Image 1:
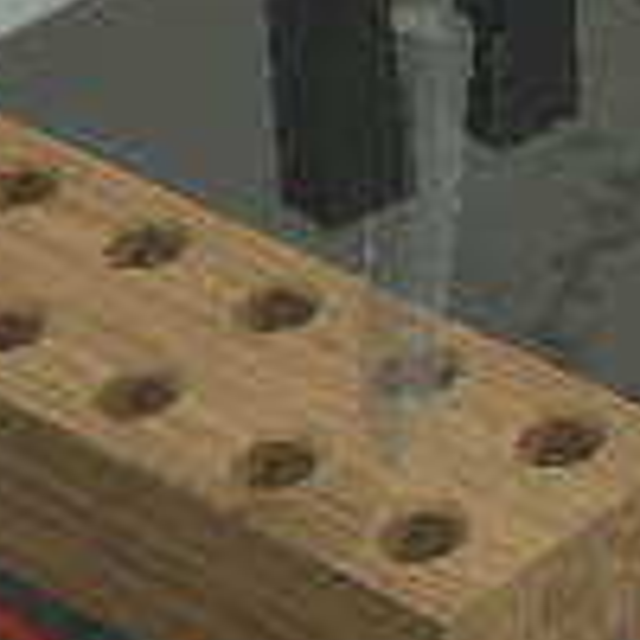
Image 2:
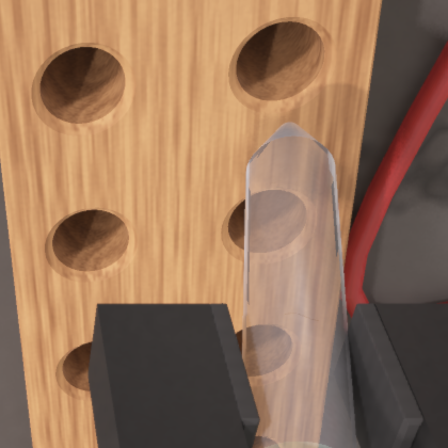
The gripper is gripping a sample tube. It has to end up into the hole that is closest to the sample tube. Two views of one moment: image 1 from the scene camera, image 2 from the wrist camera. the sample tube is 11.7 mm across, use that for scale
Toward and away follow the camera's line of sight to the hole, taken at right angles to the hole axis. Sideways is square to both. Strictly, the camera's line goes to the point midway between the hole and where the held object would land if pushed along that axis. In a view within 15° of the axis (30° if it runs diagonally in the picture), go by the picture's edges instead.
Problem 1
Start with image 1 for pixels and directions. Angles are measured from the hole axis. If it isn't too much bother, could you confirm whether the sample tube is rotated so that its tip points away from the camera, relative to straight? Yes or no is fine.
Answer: No
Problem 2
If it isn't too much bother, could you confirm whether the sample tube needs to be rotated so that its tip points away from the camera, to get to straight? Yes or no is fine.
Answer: Yes
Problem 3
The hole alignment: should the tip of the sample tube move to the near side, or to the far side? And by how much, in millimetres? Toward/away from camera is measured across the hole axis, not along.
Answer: 4.2 mm to the near side
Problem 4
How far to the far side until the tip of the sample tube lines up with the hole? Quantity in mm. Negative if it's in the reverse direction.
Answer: -4.2
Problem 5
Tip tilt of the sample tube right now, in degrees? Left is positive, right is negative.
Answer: +8°
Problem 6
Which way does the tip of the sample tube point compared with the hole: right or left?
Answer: Left
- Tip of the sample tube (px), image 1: [388, 464]
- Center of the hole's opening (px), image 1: [417, 530]
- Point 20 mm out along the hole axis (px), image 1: [409, 409]
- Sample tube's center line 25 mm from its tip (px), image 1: [404, 299]
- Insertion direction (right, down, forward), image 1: [0.00, 0.91, 0.41]
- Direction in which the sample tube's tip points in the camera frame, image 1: [-0.12, 0.96, 0.26]
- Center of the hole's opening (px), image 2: [282, 66]
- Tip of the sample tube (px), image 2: [289, 131]
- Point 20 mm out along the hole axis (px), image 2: [315, 141]
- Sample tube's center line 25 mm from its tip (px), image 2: [292, 237]
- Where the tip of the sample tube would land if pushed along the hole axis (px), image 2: [276, 100]
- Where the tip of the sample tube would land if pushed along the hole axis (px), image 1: [391, 514]
